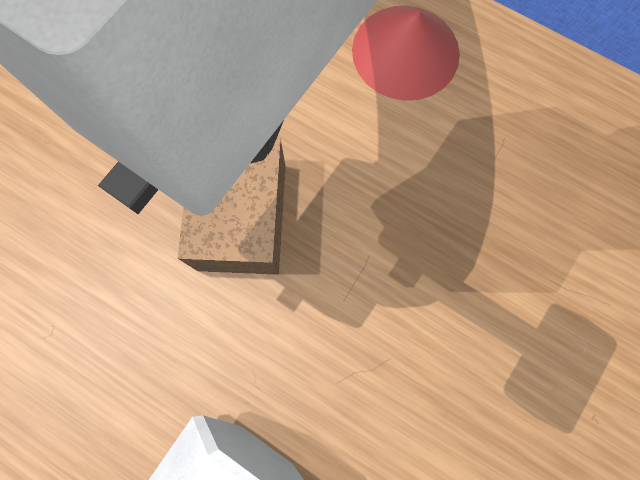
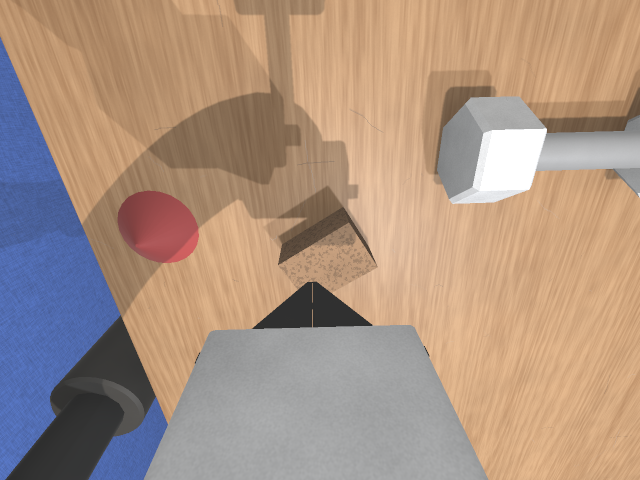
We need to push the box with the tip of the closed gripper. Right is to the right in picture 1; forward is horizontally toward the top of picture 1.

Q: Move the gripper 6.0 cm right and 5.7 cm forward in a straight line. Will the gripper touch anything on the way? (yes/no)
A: no
